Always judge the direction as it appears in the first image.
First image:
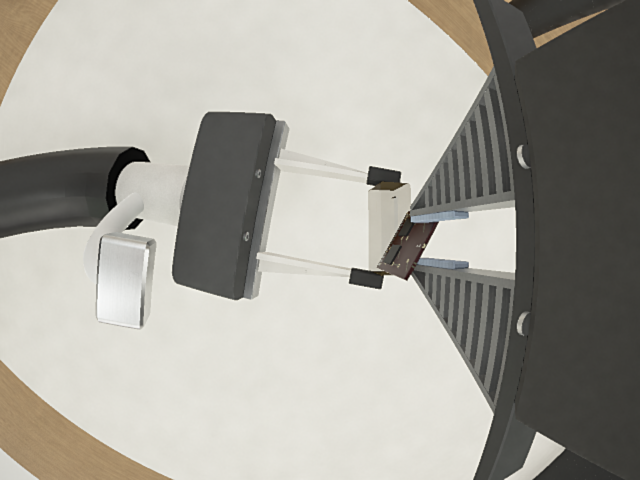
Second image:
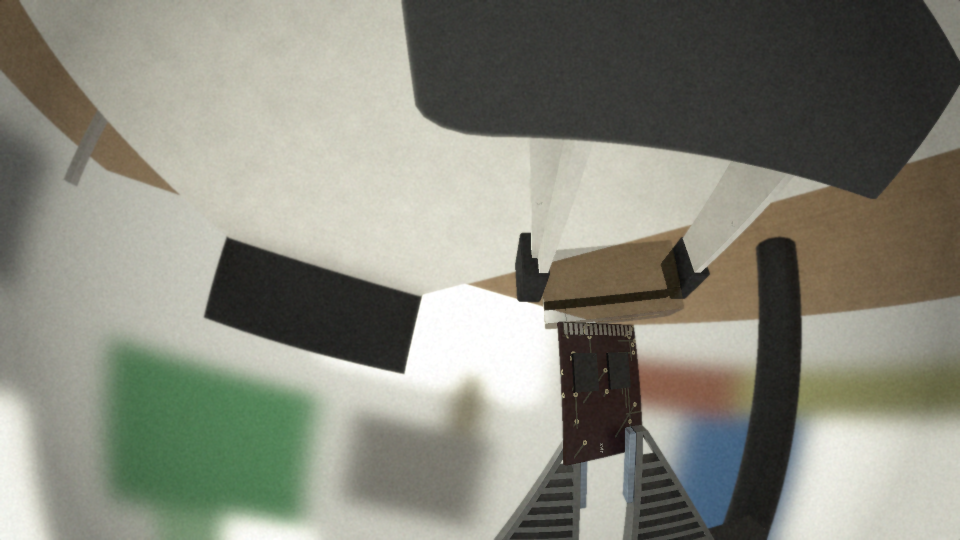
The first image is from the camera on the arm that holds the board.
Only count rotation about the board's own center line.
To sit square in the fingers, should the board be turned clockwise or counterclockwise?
counterclockwise
